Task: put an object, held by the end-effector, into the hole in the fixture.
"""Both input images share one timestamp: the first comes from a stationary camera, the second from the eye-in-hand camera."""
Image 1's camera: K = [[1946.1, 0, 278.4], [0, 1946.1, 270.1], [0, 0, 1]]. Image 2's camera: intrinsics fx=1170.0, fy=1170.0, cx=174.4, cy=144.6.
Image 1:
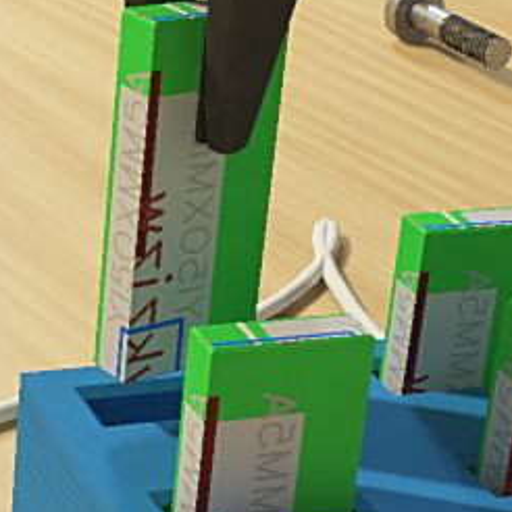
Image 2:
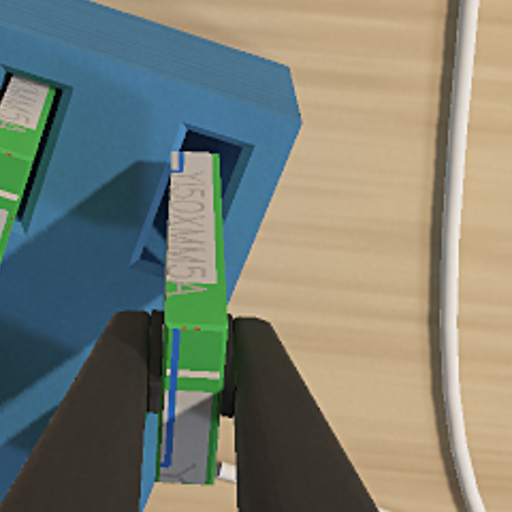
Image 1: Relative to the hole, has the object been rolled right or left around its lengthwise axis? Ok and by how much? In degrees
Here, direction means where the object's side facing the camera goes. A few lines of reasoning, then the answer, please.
Across its tip, its midline runs from (111,375) to (233,344)
Matched to the hole, that would run from (101,366) to (243,352)
So it's rolled about 15° right
Answer: 15 deg right
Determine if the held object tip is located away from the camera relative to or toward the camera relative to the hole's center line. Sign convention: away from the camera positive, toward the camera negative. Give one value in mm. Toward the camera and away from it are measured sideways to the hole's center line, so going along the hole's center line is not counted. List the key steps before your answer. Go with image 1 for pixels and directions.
Image 1: tip at (174,359), hole at (179,397)
Image 2: tip at (191,216), hole at (190,207)
Let g be the gap along the axis, d the offset away from image 1's camera, and s the offset to the right in image 1
s ≈ -1.4 mm
In image 1 it looks 5.7 mm out along the axis: 0.89 g + 0.46 d = 5.7
In image 2 it looks 0.2 mm across the axis (right is positive): 0.74 d - 0.67 s = 0.2
Solving: g = 6.9 mm, d = -1.0 mm
Answer: -1.0
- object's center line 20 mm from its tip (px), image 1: (185,240)
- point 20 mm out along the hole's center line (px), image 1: (190,280)
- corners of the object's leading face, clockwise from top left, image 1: (98,366), (220,336), (247,353), (124,384)
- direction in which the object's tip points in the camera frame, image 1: [-0.11, 0.91, 0.39]
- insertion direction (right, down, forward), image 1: [-0.11, 0.91, 0.39]
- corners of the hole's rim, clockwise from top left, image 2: (187,132), (243,150), (192,279), (138,262)
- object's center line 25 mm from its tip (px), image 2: (190,288)
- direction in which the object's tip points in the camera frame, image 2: [0.01, -0.38, 0.92]
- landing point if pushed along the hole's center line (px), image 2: (191,199)
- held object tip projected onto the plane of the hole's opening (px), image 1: (170,399)
